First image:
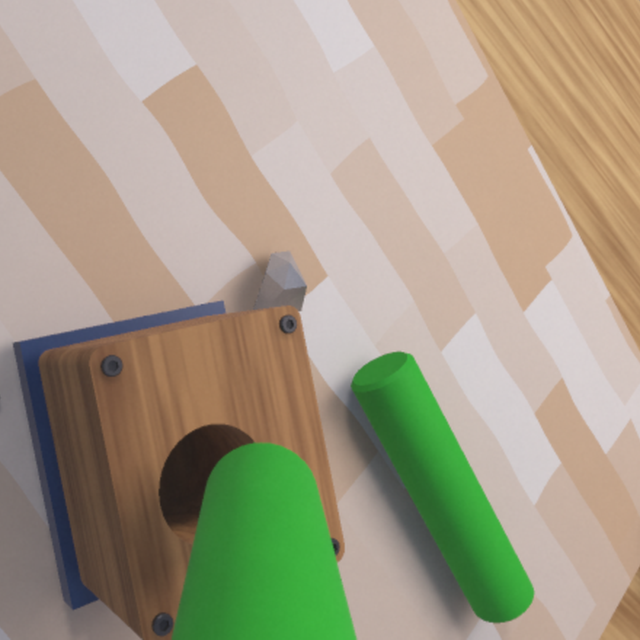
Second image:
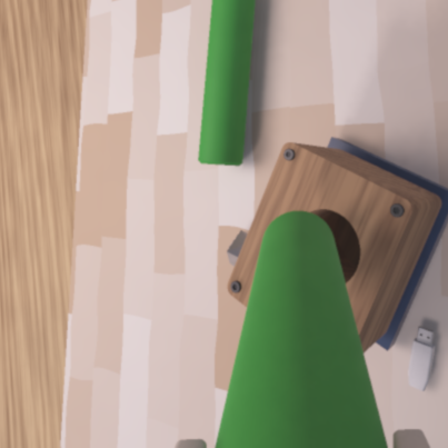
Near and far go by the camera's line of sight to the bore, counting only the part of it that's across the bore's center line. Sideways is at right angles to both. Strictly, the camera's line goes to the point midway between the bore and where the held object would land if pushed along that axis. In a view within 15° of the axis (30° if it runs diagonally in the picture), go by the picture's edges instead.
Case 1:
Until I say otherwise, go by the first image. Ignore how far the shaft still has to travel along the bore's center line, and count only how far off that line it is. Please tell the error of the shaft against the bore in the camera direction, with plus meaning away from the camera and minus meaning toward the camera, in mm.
+4.6 mm
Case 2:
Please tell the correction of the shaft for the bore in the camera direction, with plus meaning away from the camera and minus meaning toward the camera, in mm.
-4.6 mm
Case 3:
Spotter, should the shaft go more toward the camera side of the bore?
Yes
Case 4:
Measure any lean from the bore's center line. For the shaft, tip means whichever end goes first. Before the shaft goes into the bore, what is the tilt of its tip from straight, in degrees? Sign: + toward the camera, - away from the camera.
-26°
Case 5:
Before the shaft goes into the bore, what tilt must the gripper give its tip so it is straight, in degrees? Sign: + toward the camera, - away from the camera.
+26°
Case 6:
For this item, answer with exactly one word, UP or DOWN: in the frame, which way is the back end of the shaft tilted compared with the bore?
DOWN
